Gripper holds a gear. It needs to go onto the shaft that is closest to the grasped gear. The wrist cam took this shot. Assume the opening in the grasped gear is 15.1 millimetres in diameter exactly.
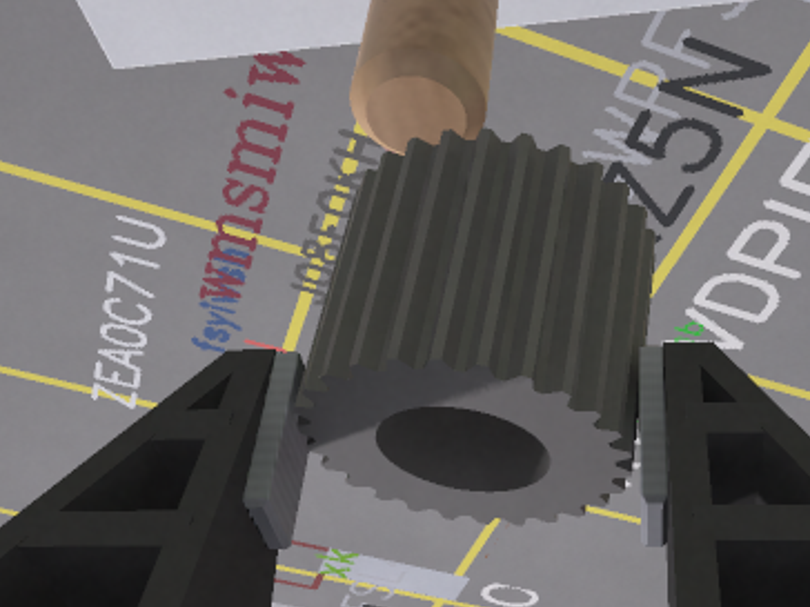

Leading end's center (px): x=504, y=236
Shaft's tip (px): x=416, y=117
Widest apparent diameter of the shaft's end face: 102 px
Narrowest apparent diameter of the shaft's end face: 78 px
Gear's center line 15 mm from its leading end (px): x=479, y=367
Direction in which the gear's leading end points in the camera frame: [0.12, -0.85, 0.52]
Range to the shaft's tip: 12.0 cm
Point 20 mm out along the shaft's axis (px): x=392, y=261
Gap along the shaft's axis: 12 mm
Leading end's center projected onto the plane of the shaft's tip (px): x=512, y=151
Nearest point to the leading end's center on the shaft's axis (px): x=402, y=202

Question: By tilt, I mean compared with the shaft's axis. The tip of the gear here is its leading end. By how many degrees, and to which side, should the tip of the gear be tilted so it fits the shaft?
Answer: 4° to the left

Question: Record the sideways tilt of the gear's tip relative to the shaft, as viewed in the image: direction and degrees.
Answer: Right, 4°

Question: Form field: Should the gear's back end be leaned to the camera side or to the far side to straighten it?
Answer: The back end should be leaned 8° to the camera side.

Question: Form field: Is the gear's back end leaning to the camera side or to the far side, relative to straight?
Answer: The back end leans 8° to the far side.

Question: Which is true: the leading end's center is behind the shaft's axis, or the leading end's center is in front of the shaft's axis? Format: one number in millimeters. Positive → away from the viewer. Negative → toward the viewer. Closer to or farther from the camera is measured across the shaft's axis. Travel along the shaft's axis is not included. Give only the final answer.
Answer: +3

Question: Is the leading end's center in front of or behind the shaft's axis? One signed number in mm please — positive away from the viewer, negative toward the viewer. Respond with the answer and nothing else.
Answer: +3

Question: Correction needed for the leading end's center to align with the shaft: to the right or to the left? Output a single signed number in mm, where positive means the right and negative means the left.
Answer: -10

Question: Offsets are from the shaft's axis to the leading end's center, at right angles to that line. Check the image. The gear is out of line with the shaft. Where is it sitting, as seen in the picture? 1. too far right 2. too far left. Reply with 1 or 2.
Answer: 1
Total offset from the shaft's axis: 10 mm
